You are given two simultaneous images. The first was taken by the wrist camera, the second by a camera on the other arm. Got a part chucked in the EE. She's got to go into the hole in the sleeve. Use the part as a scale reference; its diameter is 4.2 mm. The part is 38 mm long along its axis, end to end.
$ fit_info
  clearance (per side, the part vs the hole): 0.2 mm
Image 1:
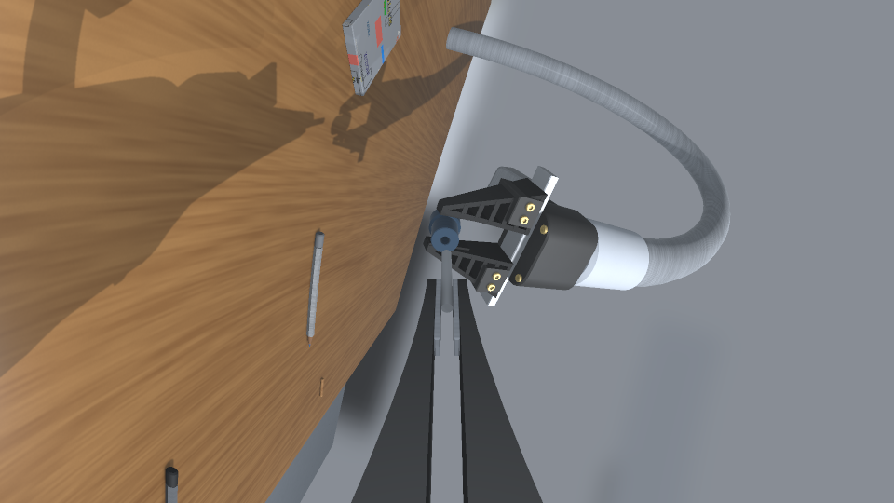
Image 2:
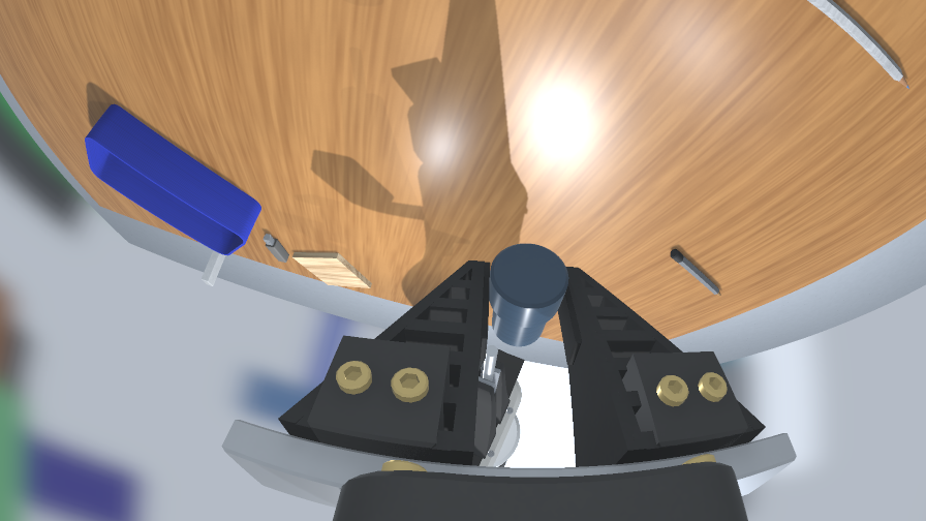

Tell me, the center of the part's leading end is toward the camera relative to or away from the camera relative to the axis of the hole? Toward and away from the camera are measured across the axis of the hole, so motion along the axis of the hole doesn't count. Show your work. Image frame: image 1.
Image 1: leading end at (446, 253), hole at (444, 240)
Image 2: leading end at (491, 350), hole at (517, 323)
Let g be the gap along the axis, d the offset away from image 1's camera, and s the offset to the right in image 1
s ≈ 0.7 mm
In image 1 it looks 5.8 mm out along the axis: 0.47 g + 0.88 d = 5.8
In image 2 it looks -6.1 mm across the axis (right is positive): 0.99 d - 0.13 s = -6.1
Solving: g = 23.7 mm, d = -6.1 mm
=> Toward
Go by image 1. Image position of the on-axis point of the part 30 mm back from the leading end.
(446, 294)
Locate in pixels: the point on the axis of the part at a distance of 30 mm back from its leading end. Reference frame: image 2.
(487, 378)
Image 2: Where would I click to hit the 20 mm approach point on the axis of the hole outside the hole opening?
(510, 351)
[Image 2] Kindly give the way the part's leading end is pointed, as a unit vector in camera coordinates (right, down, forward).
[-0.02, -0.61, -0.79]
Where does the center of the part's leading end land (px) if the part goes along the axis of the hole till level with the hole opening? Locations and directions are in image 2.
(496, 317)
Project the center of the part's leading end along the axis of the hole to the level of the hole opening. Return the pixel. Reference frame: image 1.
(446, 229)
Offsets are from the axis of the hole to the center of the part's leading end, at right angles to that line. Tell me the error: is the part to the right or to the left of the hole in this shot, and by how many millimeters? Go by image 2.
To the left, 6.1 millimeters
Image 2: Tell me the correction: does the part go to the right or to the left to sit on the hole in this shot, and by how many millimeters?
To the right, 6.1 millimeters
